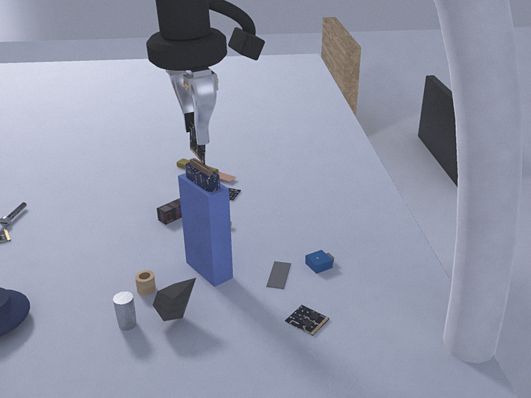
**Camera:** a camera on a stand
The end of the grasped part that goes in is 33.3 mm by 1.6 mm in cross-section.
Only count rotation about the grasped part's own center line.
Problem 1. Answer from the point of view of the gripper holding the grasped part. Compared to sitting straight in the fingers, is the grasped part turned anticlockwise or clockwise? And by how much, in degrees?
Anticlockwise, 10°

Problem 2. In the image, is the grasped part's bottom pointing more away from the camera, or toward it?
Away

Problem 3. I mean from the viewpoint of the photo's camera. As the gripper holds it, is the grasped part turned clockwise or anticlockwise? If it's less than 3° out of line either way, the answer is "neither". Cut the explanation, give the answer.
Anticlockwise

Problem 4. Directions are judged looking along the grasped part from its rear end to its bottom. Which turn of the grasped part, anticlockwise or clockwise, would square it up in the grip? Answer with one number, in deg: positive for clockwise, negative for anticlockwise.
10
